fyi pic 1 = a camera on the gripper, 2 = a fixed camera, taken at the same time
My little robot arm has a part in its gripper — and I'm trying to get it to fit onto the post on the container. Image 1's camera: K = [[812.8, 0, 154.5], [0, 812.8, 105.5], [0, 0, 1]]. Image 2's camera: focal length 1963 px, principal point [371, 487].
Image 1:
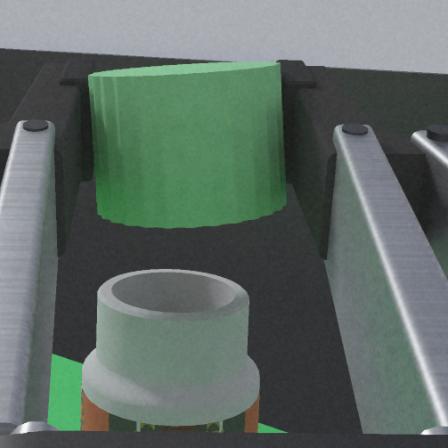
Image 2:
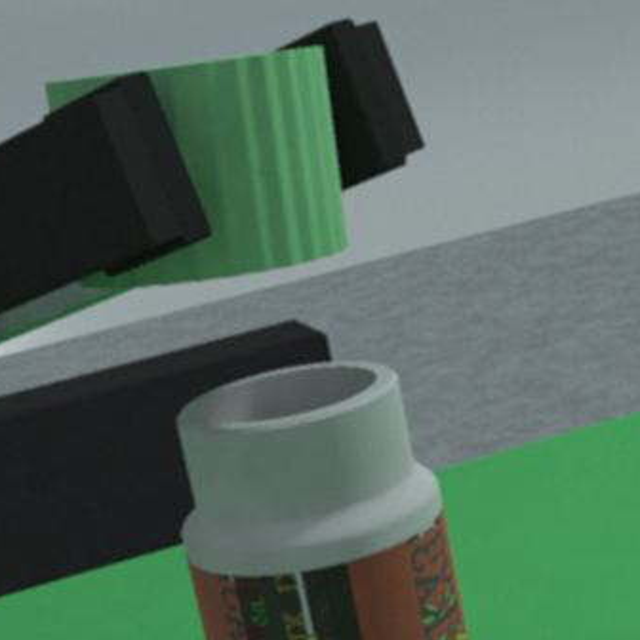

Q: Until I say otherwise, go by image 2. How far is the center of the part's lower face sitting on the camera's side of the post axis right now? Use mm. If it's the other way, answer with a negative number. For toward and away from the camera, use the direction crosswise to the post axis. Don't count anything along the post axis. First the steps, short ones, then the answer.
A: Image 2: leading end at [213, 264], post at [286, 393]
Image 1: leading end at [191, 204], post at [173, 290]
Let g be the gap along the axis, d the offset away from image 2's camera, and s the offset to the right in image 2
s ≈ -6.8 mm
In image 2 it looks 21.5 mm out along the axis: 0.97 g + 0.24 d = 21.5
In image 1 it looks 3.4 mm across the axis (right is positive): -0.73 d - 0.69 s = 3.4
Solving: g = 21.7 mm, d = 1.8 mm
So: -1.8

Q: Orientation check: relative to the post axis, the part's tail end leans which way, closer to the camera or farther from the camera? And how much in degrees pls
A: farther, 4 degrees

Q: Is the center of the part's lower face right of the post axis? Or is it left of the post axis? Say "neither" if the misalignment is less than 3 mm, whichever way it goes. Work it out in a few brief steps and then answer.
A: Leading end at [213, 264], post at [286, 393]
Gap along the axis ≈ 21.7 mm
Pushed straight on, it lands at [242, 400]
Its miss has a component of 44.0 px left
Scale that way ≈ 6.46 px/mm
Offset = 44.0 / 6.46 = 6.8 mm
So: left

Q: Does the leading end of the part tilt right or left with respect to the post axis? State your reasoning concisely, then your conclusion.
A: Leading end at [213, 264]
20 mm back along its center line: [193, 131]
If it were straight, that would be at [185, 134]
The difference has a component of 8.7 px right
At about 6.7 px/mm, that's 8.7 / 6.7 = 1.3 mm
Its tail end leans asin(1.3 / 20) = 4° that way, so its leading end points left
So: left
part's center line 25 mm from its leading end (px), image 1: [185, 91]
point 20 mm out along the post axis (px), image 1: [176, 205]
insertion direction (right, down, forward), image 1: [-0.03, 0.99, 0.10]
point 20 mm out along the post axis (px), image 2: [260, 268]
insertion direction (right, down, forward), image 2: [0.19, 0.94, 0.29]
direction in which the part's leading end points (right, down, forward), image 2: [0.13, 0.97, 0.23]
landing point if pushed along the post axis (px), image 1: [188, 300]

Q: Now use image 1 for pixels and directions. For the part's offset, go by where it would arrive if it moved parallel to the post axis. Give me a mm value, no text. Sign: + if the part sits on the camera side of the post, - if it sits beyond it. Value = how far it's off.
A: 6.2

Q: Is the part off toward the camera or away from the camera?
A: toward the camera
